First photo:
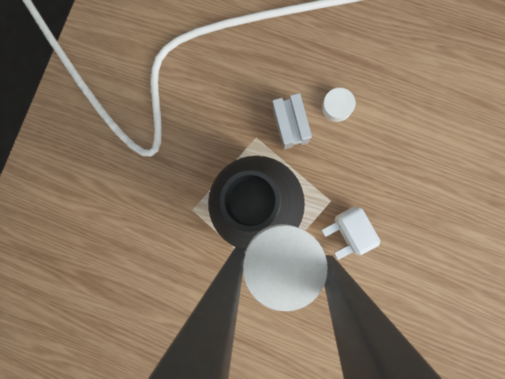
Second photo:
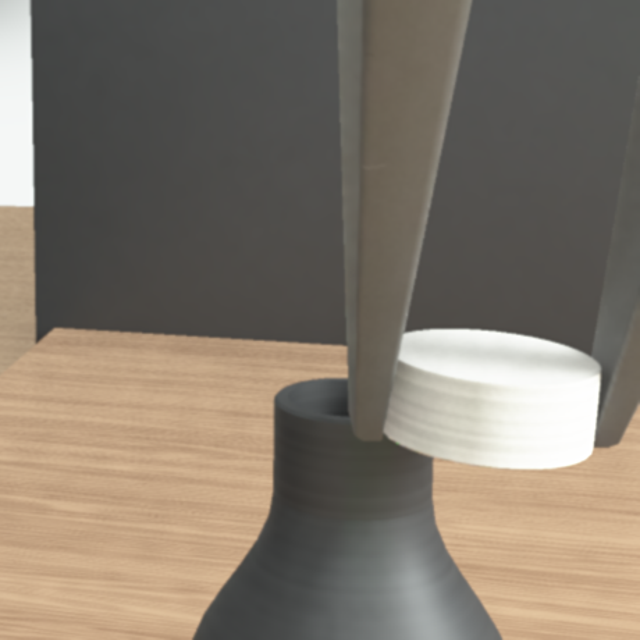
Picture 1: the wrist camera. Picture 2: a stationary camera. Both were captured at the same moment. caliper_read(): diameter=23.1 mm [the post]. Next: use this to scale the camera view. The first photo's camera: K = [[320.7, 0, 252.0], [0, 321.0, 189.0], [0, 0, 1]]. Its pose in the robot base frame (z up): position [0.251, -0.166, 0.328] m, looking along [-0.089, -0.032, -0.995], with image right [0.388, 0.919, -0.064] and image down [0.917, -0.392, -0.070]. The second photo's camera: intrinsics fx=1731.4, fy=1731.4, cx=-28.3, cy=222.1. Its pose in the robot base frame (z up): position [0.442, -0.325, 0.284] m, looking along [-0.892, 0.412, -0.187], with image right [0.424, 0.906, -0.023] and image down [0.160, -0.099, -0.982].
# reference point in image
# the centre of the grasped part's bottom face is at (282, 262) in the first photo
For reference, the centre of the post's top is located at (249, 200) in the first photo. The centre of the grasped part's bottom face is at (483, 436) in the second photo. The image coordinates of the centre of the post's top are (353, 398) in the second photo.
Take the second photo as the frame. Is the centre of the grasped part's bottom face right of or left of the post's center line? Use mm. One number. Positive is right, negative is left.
+17.8
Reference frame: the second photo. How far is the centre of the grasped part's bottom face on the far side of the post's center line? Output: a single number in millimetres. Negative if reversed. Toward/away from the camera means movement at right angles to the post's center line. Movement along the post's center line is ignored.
-18.1
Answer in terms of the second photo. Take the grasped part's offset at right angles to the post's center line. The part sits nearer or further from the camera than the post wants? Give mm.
Nearer, 18.1 mm.
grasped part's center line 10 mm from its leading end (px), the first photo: (284, 267)
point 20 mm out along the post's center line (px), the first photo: (245, 197)
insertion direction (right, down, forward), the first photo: [0.06, 0.07, 1.00]
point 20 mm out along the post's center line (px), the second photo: (356, 264)
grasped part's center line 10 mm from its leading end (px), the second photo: (491, 364)
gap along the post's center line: 1.0 mm
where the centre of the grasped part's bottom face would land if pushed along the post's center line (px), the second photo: (483, 443)
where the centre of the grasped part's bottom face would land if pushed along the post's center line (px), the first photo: (282, 262)
